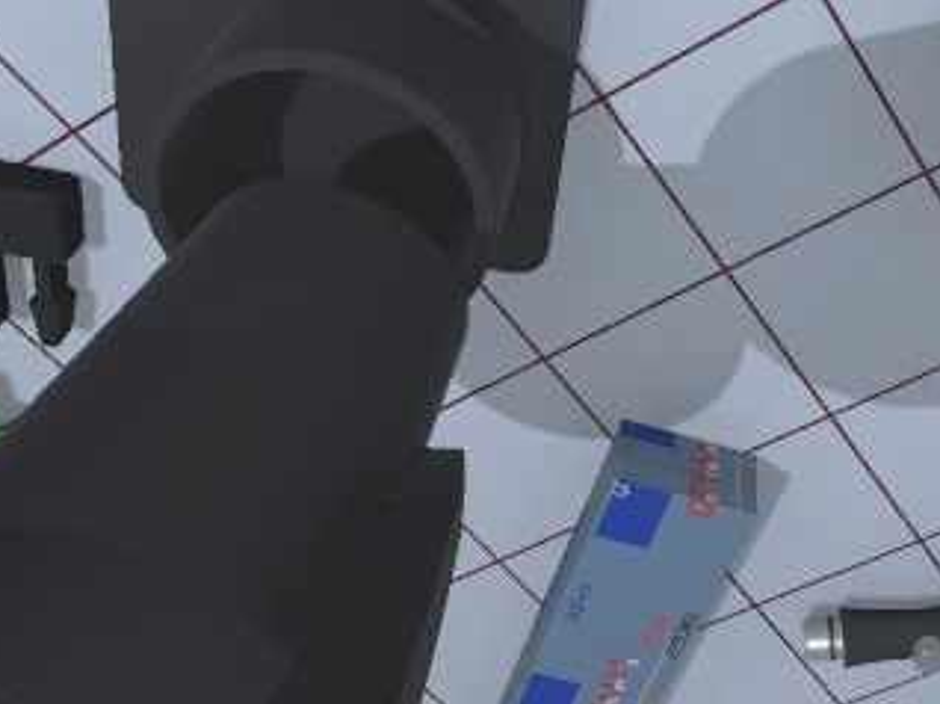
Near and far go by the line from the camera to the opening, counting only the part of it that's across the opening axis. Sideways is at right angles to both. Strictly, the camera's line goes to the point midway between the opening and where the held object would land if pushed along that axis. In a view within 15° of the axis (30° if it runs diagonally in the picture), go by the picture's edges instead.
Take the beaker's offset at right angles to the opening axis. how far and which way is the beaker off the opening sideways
7.0 mm right
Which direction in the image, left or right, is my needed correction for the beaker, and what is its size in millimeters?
Left, 7.0 mm
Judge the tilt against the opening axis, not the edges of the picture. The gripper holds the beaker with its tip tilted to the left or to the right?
The tip is tilted to the right.
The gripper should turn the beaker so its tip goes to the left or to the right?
So the tip goes to the left.
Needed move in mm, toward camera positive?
8.3 mm
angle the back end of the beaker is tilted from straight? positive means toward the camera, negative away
-11°
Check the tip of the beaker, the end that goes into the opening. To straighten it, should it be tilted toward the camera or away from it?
Away from it
